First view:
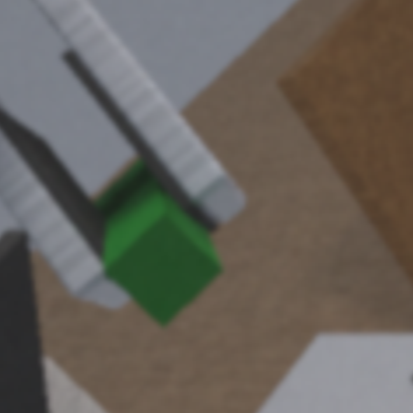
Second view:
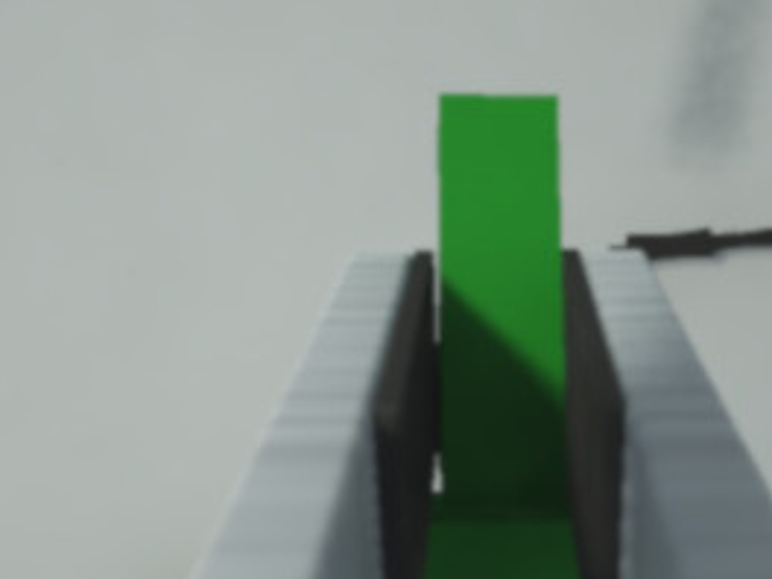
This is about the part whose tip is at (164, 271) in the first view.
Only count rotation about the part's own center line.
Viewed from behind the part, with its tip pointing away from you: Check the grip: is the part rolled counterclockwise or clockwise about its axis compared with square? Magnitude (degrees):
Clockwise, 5°
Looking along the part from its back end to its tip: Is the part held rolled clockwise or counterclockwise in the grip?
Clockwise
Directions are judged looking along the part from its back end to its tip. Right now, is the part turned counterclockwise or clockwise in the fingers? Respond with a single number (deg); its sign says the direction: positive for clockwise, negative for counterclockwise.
5
